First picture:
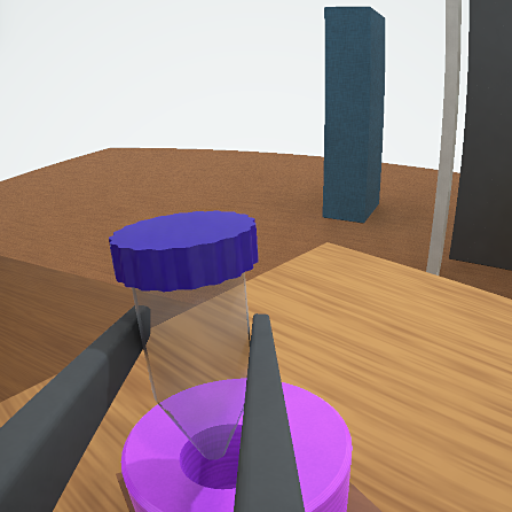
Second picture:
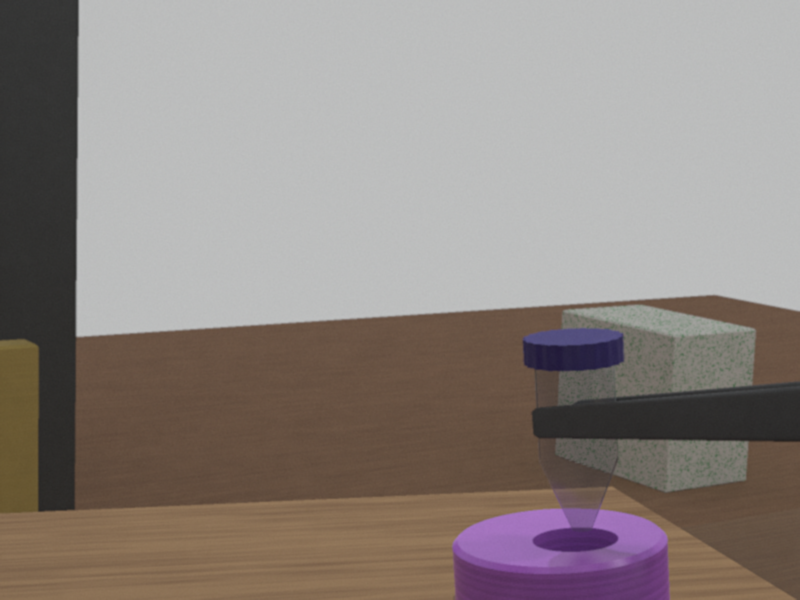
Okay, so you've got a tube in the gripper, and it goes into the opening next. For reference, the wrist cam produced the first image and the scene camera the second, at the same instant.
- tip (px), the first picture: [214, 452]
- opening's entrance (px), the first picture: [227, 454]
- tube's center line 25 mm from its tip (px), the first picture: [201, 374]
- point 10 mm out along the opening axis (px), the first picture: [223, 427]
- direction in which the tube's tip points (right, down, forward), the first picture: [0.07, 0.93, 0.37]
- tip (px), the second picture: [582, 529]
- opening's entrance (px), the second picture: [575, 539]
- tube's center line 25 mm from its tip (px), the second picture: [578, 450]
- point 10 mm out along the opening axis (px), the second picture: [573, 508]
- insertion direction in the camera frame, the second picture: [0.06, 0.99, 0.14]
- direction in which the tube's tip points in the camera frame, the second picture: [0.06, 0.99, 0.14]
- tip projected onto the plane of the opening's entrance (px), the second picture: [582, 542]
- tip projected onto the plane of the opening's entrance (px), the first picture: [216, 463]
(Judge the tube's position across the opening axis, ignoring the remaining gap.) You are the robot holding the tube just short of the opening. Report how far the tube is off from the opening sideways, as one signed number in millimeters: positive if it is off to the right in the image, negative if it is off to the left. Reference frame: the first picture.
-3.4 mm
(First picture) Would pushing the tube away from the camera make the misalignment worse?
No
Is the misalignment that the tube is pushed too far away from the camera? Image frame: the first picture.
No
